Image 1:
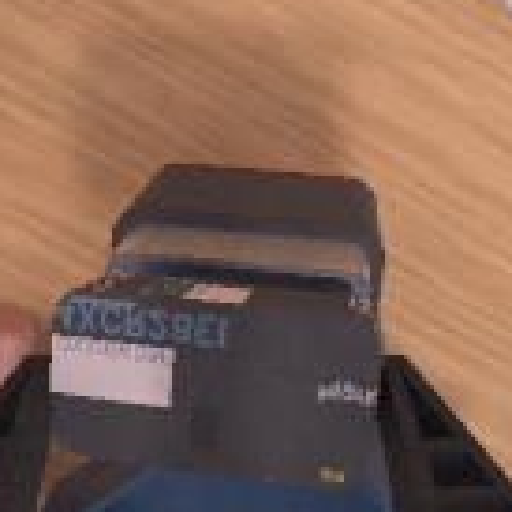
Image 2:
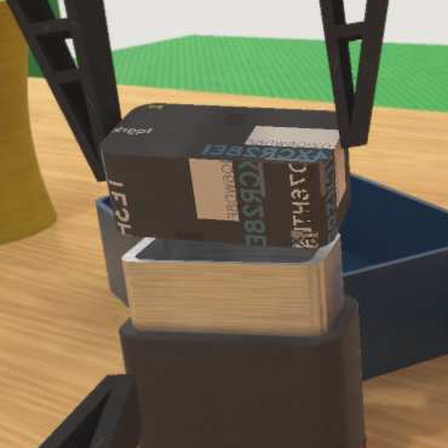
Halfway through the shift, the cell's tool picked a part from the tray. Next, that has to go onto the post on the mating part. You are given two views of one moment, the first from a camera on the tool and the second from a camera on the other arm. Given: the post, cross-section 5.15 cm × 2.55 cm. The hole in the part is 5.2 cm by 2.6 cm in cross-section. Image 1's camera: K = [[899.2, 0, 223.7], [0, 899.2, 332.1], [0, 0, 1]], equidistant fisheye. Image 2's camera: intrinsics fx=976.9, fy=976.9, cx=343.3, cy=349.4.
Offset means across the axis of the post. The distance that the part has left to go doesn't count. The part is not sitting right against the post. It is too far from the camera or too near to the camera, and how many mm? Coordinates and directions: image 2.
Too far from the camera, by 4.6 mm.

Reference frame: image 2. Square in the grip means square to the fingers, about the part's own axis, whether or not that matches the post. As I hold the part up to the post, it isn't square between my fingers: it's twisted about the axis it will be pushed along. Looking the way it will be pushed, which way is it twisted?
Clockwise

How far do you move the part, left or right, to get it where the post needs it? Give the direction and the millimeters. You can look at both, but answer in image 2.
1.6 mm left

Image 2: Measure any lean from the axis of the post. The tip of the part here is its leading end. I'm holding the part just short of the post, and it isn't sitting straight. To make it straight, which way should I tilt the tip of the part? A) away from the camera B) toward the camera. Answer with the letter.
B

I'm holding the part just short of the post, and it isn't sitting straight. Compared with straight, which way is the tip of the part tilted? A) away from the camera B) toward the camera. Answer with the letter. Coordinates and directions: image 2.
A

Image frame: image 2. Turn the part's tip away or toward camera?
toward
